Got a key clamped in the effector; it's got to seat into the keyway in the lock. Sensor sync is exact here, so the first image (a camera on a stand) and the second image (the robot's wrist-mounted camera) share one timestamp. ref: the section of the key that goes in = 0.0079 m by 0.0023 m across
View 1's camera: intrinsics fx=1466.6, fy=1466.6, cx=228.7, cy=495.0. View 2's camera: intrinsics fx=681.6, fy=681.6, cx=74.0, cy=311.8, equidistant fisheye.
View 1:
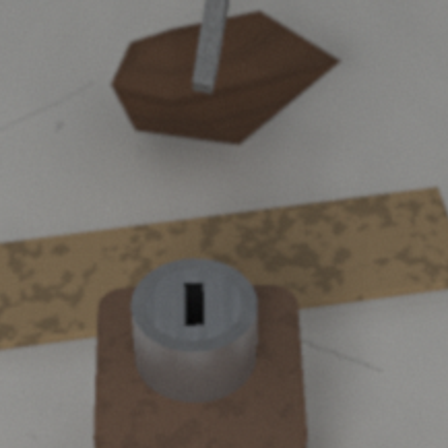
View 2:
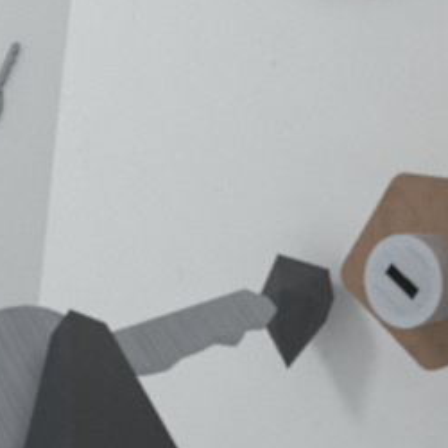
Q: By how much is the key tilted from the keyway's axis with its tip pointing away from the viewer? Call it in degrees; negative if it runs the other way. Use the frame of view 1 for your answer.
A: -4
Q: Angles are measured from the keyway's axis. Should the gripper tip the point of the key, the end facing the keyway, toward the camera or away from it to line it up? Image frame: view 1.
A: Away from it
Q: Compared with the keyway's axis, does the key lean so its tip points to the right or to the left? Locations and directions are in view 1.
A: Left
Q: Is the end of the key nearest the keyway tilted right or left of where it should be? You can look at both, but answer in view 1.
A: left
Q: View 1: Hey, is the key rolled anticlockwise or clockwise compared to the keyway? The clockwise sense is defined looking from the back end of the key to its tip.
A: Clockwise
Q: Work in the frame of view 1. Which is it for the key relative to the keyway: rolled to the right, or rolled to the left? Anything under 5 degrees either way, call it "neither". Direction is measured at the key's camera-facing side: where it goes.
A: Left
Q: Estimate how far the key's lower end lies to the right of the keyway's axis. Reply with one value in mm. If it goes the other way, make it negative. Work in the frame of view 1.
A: +2
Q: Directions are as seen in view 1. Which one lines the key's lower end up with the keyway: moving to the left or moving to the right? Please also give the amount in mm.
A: 2 mm left
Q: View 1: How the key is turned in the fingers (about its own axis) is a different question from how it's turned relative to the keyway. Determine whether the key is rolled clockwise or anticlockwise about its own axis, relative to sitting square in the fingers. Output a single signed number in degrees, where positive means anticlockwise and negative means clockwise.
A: 0
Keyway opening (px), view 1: (194, 304)
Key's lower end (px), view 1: (204, 86)
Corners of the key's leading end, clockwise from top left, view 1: (196, 79), (214, 83), (211, 94), (193, 90)
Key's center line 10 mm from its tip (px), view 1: (215, 15)
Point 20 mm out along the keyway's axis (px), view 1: (191, 201)
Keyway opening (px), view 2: (402, 281)
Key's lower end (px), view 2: (269, 307)
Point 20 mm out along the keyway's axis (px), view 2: (344, 288)
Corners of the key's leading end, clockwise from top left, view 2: (268, 297), (276, 309), (270, 317), (261, 306)
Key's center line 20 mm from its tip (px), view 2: (170, 343)
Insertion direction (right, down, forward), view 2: [0.85, -0.10, 0.52]
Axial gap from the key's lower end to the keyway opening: 39 mm
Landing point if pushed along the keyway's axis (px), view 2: (397, 289)
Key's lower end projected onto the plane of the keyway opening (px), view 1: (207, 302)
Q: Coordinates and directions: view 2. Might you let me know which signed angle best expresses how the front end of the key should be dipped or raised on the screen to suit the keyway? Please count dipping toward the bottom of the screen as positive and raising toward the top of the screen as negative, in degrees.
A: +9°
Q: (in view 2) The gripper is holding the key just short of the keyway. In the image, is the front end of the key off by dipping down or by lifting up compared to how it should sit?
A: up
